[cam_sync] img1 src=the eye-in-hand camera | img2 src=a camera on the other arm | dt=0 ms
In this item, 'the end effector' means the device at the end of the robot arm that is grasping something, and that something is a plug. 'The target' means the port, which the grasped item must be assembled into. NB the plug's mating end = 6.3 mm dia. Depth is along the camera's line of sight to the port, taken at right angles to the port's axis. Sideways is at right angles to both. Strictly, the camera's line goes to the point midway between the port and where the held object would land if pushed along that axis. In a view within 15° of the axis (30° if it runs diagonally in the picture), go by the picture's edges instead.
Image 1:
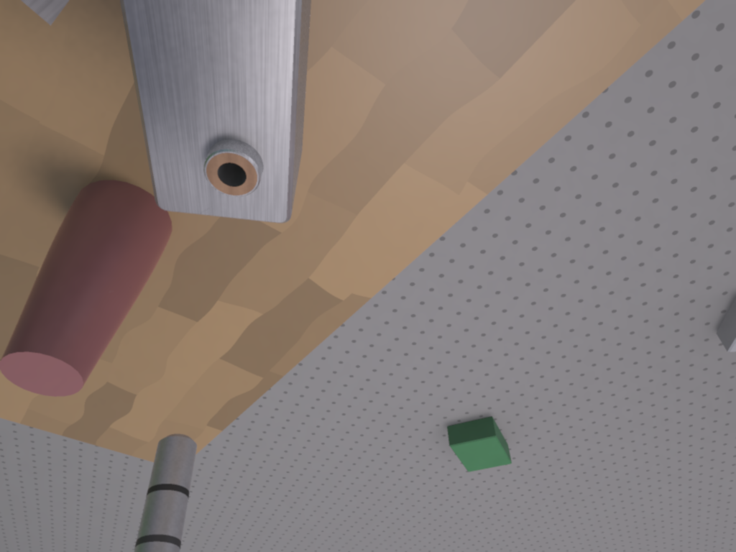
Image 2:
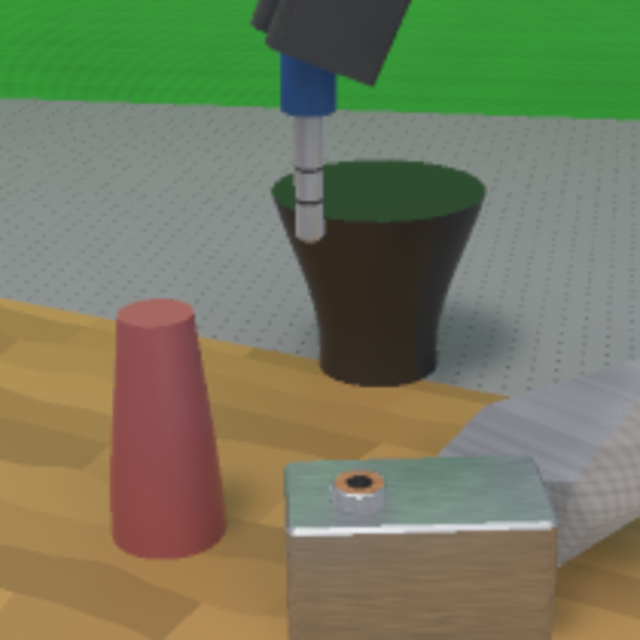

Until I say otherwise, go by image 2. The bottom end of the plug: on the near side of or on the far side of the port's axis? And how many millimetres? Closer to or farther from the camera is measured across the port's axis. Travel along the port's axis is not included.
near side, 2.5 mm
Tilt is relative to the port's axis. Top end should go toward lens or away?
away
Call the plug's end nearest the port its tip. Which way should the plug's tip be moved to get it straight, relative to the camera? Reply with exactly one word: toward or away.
toward
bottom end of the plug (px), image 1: (178, 440)
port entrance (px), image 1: (232, 174)
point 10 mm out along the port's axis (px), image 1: (223, 199)
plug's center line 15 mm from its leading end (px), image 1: (161, 531)
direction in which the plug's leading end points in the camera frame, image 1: [-0.08, -0.70, 0.71]
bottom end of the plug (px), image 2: (309, 238)
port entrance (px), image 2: (359, 482)
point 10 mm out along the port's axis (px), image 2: (359, 445)
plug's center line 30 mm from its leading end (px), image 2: (308, 108)
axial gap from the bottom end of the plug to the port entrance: 63.5 mm
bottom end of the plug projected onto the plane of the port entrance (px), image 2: (313, 487)
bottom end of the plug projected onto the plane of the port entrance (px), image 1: (241, 212)
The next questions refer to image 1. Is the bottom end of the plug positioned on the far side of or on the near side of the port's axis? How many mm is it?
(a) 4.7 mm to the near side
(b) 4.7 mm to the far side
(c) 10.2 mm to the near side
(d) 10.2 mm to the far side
d
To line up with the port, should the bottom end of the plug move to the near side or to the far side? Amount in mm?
near side, 10.2 mm
